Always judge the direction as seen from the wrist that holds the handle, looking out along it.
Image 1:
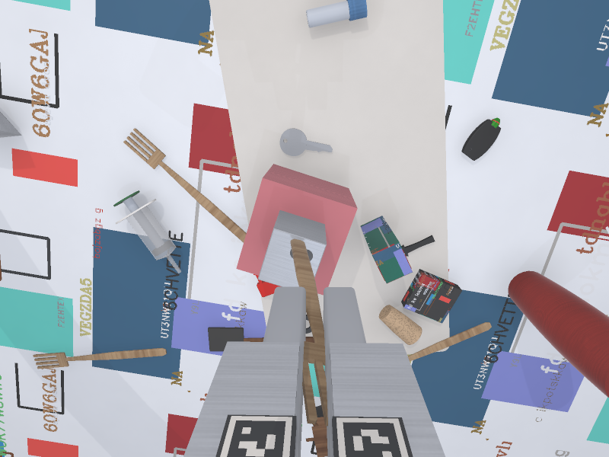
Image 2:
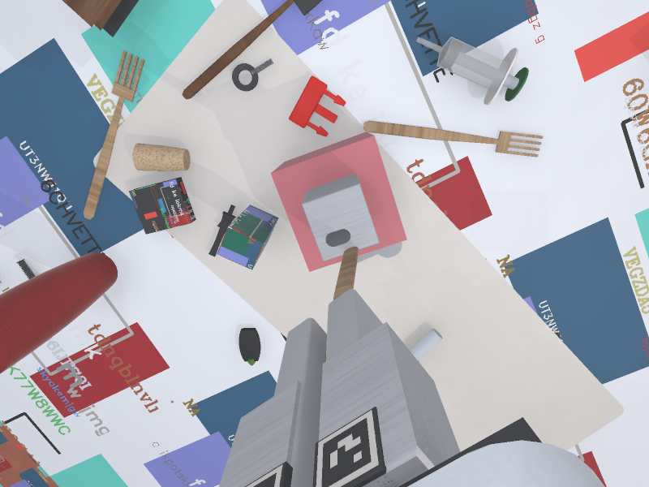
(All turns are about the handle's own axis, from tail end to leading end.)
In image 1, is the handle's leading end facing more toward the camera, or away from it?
away

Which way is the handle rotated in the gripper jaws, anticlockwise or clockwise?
clockwise
